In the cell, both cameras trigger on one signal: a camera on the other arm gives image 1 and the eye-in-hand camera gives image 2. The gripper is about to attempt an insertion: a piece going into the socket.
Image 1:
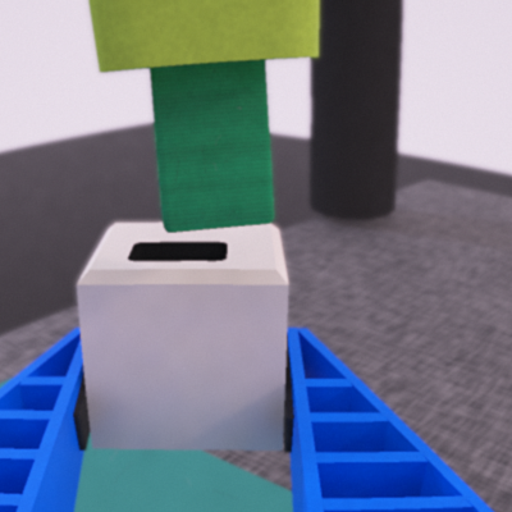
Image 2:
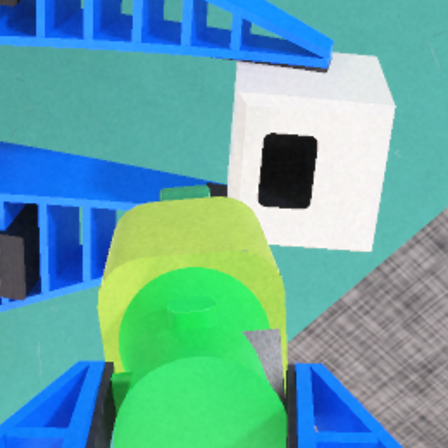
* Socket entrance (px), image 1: (178, 251)
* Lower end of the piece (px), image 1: (217, 221)
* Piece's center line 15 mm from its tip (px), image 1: (209, 112)
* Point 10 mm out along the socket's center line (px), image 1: (177, 192)
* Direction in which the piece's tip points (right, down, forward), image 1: [0.06, 0.92, 0.39]
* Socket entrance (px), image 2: (287, 171)
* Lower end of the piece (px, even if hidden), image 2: (186, 221)
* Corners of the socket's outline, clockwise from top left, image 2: (263, 132), (319, 136), (309, 210), (256, 206)
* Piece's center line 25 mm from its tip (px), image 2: (190, 282)
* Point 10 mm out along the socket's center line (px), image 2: (289, 194)
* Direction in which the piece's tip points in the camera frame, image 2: [-0.09, -0.57, 0.82]
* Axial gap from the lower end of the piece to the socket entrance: 10 mm
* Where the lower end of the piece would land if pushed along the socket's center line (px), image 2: (189, 196)
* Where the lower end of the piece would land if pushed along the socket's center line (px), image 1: (217, 292)
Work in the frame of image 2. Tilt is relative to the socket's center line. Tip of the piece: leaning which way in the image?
Left
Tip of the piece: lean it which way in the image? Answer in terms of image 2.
Right
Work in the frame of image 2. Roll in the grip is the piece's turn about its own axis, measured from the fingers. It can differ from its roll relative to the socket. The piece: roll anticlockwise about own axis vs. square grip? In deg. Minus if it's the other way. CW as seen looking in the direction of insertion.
3.0
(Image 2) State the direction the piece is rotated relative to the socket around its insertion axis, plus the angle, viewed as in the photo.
counterclockwise, 7.2°
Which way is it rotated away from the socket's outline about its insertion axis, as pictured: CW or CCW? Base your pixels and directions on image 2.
CCW
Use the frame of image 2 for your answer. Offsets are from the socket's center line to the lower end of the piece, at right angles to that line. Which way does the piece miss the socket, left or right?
left
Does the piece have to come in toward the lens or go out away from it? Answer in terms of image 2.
in
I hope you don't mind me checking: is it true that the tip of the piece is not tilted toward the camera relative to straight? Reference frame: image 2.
Yes
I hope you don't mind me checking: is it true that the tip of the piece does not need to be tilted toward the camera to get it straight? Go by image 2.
No
